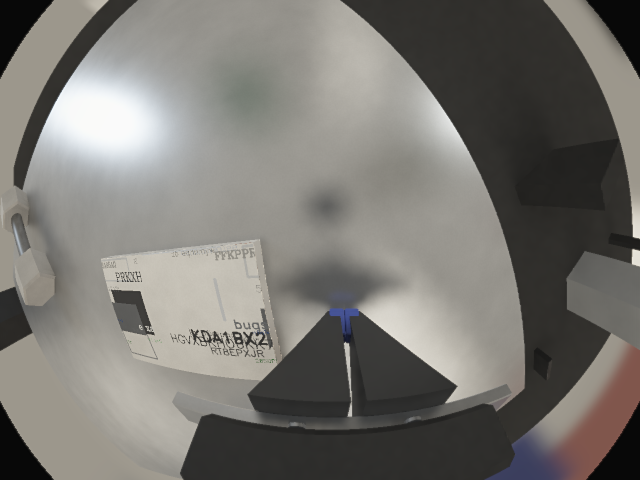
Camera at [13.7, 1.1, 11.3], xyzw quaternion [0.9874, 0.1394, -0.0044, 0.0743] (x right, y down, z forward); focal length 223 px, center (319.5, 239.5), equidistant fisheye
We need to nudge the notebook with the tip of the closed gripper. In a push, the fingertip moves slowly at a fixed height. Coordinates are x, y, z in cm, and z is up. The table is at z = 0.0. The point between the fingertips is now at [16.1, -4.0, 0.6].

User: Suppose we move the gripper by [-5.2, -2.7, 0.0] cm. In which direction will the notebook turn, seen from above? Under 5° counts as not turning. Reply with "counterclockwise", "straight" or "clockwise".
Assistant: straight

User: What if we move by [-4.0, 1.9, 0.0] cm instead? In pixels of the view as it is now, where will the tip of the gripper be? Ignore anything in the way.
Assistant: [277, 260]
